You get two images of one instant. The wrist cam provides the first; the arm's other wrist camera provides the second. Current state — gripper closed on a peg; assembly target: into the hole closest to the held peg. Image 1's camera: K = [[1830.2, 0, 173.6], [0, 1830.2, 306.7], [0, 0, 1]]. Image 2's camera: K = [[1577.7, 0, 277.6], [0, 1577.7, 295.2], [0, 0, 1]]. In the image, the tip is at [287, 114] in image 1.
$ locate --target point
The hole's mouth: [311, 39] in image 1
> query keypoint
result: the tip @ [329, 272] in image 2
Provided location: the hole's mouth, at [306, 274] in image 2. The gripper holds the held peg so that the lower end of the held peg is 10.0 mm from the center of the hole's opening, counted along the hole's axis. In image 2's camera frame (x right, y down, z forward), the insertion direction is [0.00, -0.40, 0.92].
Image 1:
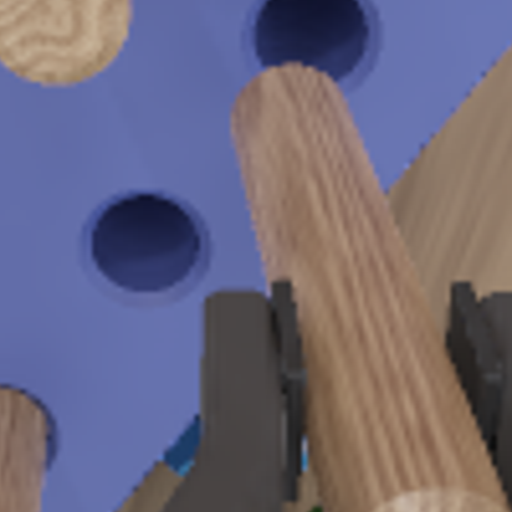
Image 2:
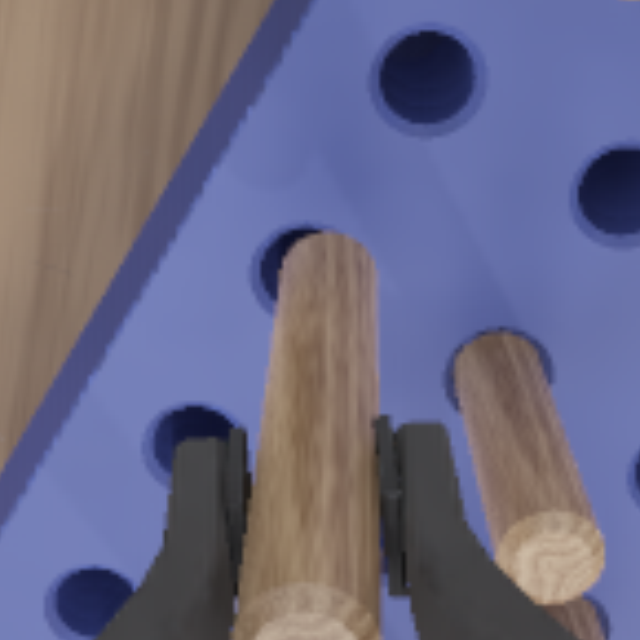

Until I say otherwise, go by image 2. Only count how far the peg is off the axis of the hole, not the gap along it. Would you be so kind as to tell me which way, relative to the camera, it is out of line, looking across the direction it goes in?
Toward the camera
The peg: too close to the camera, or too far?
Too close
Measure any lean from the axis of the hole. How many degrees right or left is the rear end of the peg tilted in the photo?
3° left.
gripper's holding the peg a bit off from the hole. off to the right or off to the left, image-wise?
to the right
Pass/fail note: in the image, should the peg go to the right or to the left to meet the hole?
To the left
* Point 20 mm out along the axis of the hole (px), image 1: [328, 111]
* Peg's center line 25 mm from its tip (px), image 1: [322, 223]
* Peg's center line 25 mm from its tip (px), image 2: [323, 362]
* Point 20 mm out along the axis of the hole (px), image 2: [309, 341]
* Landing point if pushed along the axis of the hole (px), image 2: [326, 241]
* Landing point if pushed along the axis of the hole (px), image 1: [280, 78]
